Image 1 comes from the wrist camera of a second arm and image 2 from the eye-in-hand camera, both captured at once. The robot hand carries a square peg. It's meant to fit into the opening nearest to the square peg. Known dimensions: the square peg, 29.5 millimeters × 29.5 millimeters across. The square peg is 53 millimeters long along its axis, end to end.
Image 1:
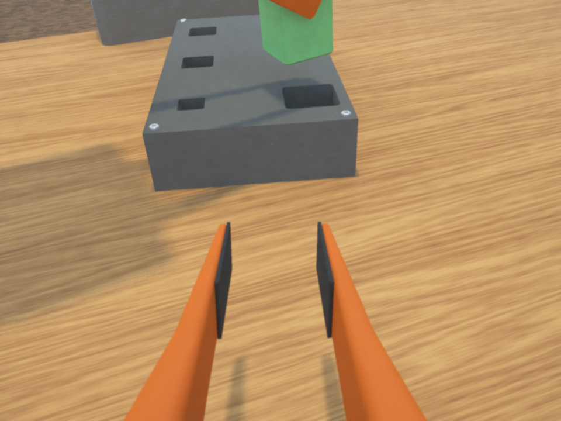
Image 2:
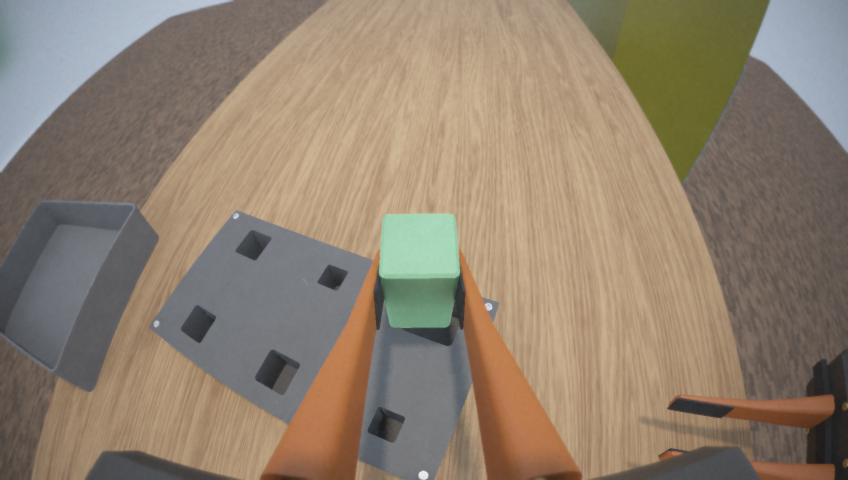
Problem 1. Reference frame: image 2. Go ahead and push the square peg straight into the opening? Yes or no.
No. Tilt the square peg's upper end 3° to the far side, pivoting on its tip. Roll it 23° clockwise, as seen from its upper end. Move the square peg 8.1 mm right and 3.1 mm to the far side. Then slide it straight in.
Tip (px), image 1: [297, 51]
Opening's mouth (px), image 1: [310, 95]
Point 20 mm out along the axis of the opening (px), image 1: [309, 61]
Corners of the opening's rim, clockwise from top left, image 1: [281, 87], [332, 83], [341, 105], [285, 109]
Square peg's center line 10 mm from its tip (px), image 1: [296, 33]
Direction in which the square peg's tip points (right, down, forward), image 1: [0.08, 0.78, 0.62]
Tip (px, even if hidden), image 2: [419, 301]
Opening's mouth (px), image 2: [434, 315]
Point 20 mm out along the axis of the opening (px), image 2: [435, 298]
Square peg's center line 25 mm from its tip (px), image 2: [419, 277]
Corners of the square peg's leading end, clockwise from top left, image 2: [393, 277], [445, 277], [447, 325], [392, 326]
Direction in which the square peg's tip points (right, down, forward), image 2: [-0.01, 0.56, 0.83]
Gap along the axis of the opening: 23.2 mm
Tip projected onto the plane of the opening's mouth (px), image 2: [420, 320]
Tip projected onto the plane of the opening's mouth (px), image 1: [298, 92]
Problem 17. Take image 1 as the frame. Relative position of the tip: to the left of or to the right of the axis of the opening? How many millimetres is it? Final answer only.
Left, 6.5 mm
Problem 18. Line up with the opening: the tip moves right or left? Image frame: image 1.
Right
